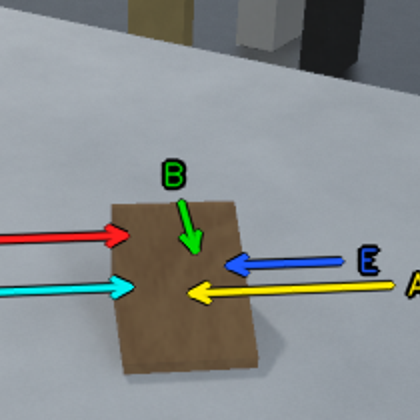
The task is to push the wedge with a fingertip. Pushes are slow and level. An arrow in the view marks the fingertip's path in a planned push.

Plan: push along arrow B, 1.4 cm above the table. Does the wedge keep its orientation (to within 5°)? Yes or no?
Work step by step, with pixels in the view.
The push goes from (181, 202) to (195, 250).
In the view, it goes mostly down.
The center of mass is at (178, 284). Projected to the push's height, it's at (179, 264).
The push's line passes right of the center of mass.
Pushing down, right of the center of mass, turns it clockwise.
Answer: No
